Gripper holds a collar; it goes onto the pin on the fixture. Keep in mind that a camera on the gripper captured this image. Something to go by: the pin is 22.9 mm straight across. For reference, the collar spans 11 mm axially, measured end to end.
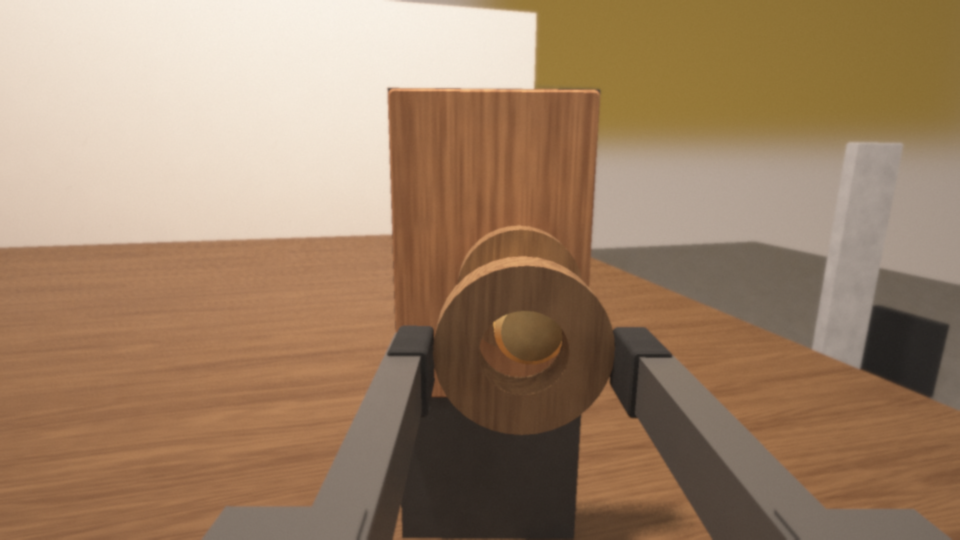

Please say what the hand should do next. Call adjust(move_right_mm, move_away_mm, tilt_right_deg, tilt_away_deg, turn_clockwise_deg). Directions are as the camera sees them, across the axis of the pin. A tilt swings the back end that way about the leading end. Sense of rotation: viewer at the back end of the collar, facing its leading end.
adjust(3.9, 1.1, 0, -1, 0)
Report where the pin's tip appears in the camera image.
[532, 332]
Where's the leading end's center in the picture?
[520, 338]
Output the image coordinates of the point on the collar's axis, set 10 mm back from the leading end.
[523, 352]
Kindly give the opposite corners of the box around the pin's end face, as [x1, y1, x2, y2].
[501, 302, 563, 361]
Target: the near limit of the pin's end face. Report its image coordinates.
[524, 303]
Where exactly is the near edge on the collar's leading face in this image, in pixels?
[498, 259]
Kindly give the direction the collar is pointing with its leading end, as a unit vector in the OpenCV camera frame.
[-0.01, -0.24, 0.97]
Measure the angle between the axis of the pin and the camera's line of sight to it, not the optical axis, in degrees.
21
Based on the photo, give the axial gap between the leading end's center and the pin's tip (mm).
5.3
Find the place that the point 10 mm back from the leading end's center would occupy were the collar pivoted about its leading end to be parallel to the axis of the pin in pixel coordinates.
[523, 351]
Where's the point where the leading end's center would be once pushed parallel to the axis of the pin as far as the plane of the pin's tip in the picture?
[518, 331]
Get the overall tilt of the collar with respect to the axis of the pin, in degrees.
1
